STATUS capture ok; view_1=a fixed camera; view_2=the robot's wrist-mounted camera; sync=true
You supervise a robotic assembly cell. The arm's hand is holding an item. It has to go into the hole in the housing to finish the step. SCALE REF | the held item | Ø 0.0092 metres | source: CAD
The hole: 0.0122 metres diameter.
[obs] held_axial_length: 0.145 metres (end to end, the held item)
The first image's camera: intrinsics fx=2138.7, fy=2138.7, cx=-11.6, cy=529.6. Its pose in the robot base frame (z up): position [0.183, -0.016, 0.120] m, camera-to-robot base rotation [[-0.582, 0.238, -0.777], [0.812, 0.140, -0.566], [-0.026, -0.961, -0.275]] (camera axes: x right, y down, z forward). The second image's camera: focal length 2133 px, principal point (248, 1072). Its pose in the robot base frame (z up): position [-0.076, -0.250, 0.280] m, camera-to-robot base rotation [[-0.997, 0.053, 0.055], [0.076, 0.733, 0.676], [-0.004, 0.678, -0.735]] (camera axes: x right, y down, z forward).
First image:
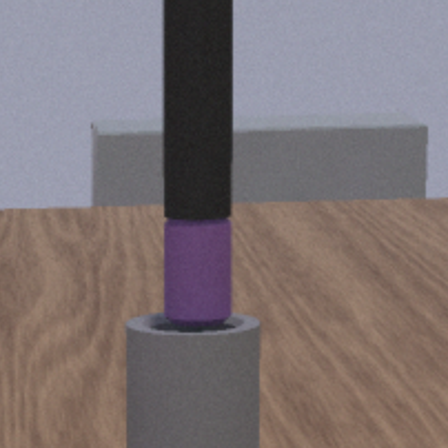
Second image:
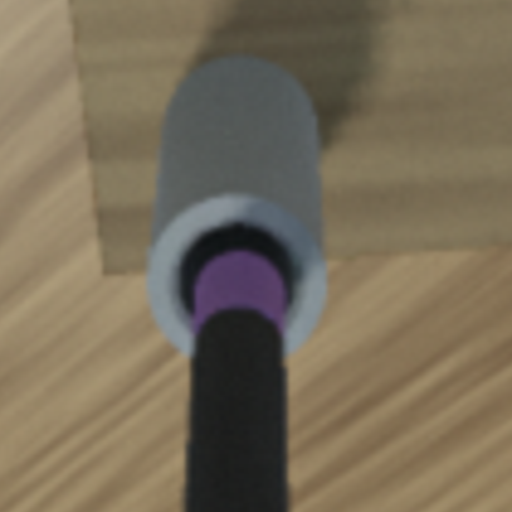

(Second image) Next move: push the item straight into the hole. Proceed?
Yes. It's lined up and straight, so guide it straight in.
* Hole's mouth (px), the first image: (192, 322)
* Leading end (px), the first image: (197, 321)
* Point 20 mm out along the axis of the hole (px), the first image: (192, 175)
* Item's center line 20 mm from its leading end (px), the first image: (197, 174)
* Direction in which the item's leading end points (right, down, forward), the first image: [0.03, 0.96, 0.28]
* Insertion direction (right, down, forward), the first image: [0.03, 0.96, 0.28]
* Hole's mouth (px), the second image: (236, 285)
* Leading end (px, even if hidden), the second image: (240, 292)
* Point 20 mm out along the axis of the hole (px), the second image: (234, 370)
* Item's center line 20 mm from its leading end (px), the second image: (238, 376)
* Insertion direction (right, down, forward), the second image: [0.00, -0.68, 0.74]
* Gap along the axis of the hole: 0.2 mm
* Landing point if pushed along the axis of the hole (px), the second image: (240, 291)
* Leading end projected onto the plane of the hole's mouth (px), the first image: (197, 322)
